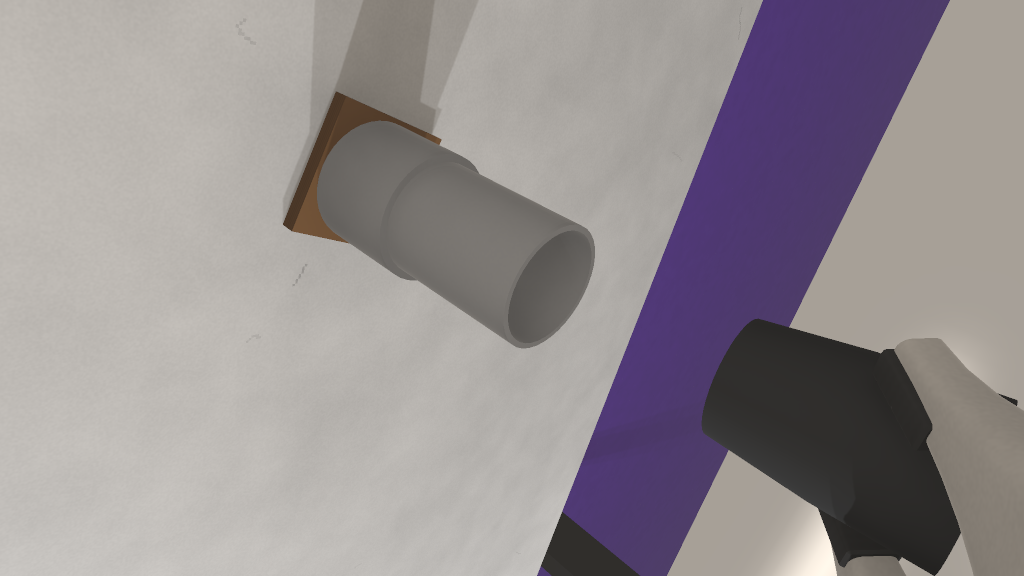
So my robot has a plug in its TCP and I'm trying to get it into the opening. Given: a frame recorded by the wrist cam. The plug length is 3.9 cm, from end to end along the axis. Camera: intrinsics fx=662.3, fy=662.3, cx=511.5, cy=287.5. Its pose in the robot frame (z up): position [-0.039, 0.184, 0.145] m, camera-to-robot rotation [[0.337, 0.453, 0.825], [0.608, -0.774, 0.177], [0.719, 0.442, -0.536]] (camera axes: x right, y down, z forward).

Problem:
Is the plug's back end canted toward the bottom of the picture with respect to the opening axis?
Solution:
No

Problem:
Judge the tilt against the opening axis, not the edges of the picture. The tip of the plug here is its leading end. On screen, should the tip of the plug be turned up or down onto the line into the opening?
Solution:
up

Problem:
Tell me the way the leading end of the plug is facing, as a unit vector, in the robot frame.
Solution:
[0.05, -0.08, -1.00]

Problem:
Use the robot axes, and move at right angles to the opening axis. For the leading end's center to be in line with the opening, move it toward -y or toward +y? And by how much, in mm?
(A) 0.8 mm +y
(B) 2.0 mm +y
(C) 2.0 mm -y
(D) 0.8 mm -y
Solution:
C

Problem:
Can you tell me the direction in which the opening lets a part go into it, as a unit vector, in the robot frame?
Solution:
[0.00, 0.00, -1.00]

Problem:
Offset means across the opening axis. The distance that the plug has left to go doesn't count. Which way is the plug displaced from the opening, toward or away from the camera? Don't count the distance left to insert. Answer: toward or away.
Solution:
toward

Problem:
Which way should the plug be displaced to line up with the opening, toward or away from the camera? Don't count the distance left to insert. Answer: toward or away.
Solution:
away

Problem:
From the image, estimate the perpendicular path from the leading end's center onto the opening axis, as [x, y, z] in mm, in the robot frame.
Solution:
[3.8, -2.0, 0.0]

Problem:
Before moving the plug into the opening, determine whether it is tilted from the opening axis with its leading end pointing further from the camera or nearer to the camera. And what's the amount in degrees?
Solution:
2° further

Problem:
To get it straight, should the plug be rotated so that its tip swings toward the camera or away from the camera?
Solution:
Toward the camera
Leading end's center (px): [733, 377]
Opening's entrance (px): [551, 288]
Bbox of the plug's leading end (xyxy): [701, 318, 763, 435]
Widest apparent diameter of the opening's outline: 125 px
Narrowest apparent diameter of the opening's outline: 62 px
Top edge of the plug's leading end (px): [760, 320]
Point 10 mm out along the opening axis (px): [586, 308]
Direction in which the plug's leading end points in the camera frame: [-0.75, -0.35, 0.56]
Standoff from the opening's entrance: 44.7 mm
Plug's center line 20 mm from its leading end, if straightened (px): [840, 438]
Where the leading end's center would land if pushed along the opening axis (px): [552, 273]
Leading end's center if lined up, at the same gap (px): [729, 392]
